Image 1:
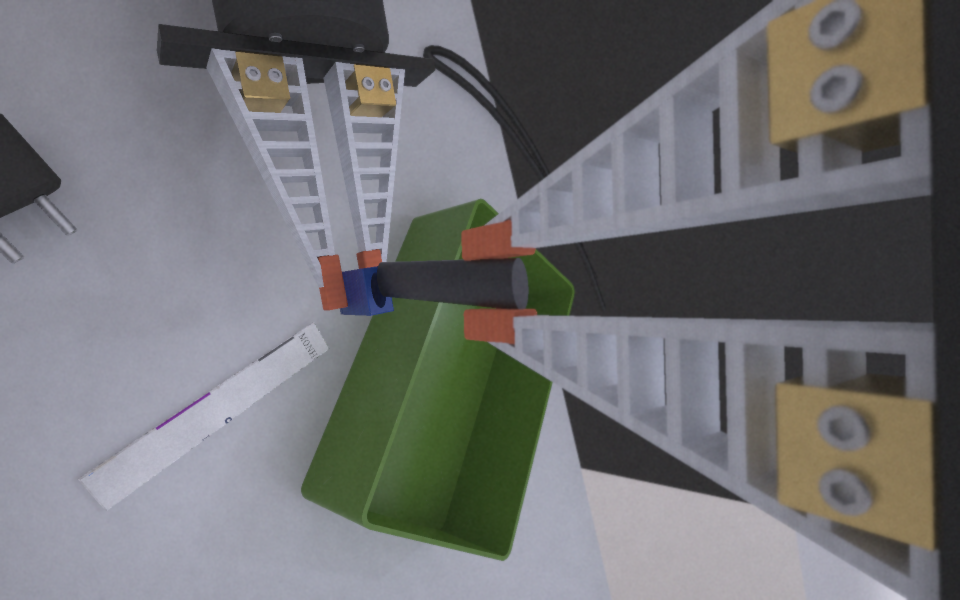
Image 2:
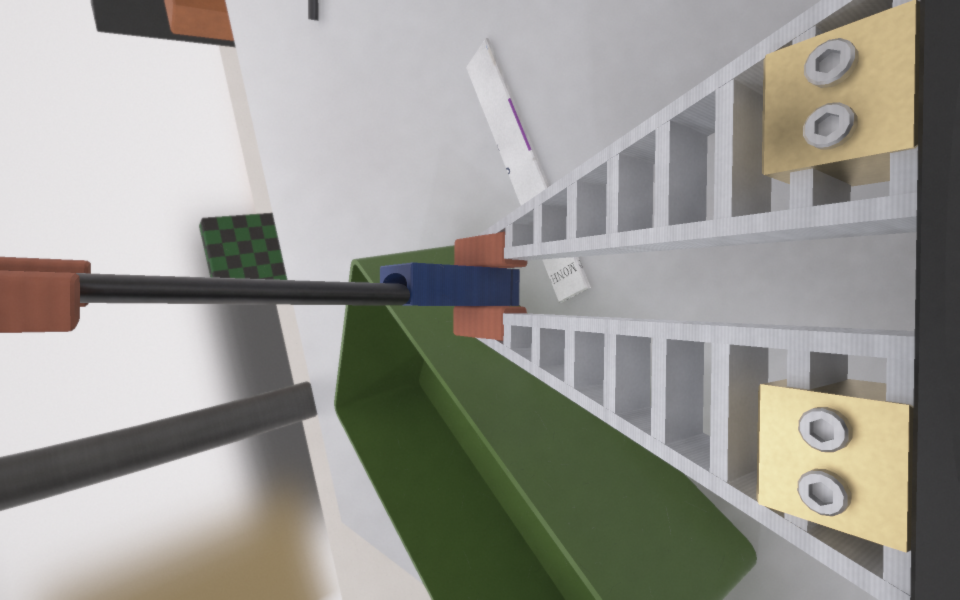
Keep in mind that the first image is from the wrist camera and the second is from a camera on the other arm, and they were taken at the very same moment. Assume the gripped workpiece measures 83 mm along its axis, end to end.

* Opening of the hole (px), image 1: [378, 290]
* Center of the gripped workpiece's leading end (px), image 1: [383, 279]
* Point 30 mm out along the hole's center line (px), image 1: [414, 287]
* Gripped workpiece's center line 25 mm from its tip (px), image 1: [413, 280]
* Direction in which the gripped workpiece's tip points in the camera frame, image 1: [-0.58, -0.05, 0.81]
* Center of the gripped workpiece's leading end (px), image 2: [398, 294]
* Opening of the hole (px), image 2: [394, 284]
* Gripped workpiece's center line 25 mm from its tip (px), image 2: [292, 292]
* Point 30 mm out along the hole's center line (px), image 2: [268, 280]
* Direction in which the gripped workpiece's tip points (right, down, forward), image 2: [0.85, 0.01, 0.52]
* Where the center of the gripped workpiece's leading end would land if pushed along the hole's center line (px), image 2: [400, 294]
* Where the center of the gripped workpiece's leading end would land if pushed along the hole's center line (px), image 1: [382, 279]
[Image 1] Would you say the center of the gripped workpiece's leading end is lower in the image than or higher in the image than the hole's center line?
Higher
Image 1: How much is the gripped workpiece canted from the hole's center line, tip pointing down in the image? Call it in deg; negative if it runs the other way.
-3
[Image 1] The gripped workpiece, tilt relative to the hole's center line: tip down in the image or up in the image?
Up
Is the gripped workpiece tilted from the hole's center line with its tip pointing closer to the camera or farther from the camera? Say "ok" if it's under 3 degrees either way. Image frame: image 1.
ok
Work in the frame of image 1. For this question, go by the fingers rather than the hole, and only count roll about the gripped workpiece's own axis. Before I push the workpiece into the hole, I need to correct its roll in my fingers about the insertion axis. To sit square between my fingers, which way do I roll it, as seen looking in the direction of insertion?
Clockwise
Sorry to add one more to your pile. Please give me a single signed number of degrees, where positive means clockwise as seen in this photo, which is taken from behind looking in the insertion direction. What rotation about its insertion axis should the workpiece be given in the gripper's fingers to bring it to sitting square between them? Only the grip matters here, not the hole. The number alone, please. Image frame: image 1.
7
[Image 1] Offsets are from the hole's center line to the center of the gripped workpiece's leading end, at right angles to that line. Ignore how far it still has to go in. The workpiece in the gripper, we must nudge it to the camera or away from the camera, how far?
To the camera, 2.2 mm.
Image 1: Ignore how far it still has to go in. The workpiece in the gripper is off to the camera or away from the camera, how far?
Away from the camera, 2.2 mm.
